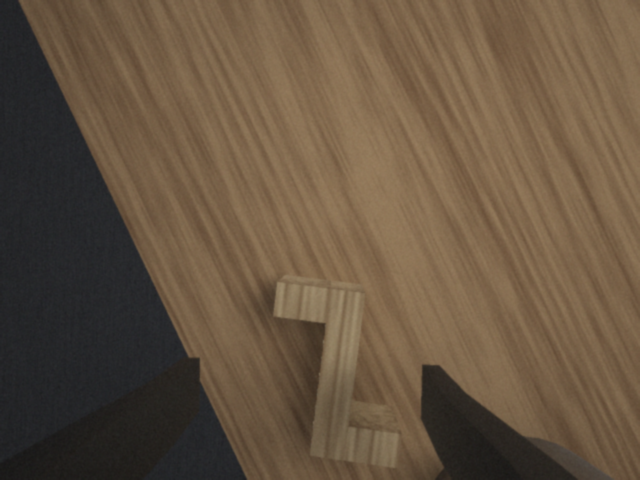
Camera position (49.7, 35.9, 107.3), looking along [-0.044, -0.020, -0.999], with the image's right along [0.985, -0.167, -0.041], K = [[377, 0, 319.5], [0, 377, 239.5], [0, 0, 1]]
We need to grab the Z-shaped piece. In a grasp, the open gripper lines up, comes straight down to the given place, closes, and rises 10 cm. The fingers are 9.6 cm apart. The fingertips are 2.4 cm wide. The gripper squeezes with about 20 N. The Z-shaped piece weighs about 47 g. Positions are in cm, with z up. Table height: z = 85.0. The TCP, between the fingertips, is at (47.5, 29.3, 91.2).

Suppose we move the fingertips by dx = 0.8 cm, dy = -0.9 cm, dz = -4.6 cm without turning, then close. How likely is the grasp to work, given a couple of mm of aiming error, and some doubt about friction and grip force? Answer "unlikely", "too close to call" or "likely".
likely

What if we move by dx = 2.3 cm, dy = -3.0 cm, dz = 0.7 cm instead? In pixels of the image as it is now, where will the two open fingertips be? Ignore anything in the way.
(260, 453) and (494, 462)

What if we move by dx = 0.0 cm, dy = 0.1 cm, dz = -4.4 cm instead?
(228, 350) and (402, 355)

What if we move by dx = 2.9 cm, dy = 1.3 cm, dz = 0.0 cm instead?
(258, 344) and (483, 350)

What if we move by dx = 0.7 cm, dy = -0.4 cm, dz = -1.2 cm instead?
(225, 379) and (432, 386)

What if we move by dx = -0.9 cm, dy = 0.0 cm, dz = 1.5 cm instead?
(163, 403) and (407, 412)

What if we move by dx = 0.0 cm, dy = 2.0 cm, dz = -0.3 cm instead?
(194, 338) and (412, 345)

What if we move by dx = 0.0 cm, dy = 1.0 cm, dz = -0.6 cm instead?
(200, 356) and (414, 363)

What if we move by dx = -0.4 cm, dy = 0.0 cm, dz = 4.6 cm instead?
(137, 444) and (443, 457)
